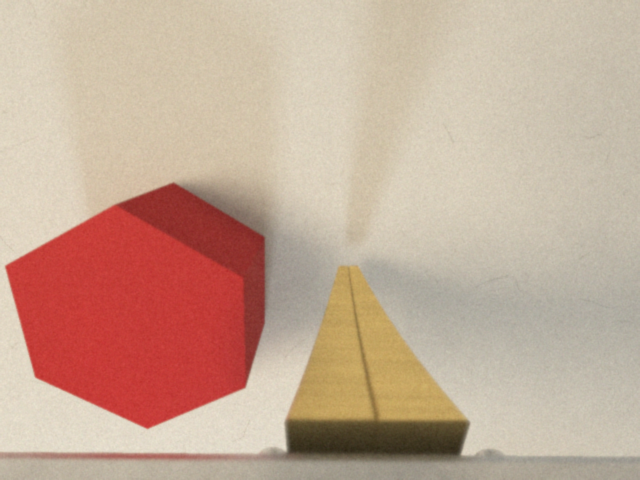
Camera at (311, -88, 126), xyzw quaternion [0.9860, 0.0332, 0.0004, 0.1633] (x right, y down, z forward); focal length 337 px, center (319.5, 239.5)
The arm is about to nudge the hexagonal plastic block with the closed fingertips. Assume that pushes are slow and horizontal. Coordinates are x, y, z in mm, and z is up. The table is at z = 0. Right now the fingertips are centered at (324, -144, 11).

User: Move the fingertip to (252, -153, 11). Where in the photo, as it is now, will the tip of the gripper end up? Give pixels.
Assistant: (157, 290)

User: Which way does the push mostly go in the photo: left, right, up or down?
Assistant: left

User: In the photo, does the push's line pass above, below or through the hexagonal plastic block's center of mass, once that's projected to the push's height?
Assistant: Through it

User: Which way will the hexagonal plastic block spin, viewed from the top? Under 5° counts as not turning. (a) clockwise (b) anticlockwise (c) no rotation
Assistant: c

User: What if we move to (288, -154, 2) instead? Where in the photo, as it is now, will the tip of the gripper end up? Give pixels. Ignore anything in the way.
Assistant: (257, 289)

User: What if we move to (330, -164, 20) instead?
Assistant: (359, 343)

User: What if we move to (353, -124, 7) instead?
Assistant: (428, 235)

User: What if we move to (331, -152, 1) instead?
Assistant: (359, 290)
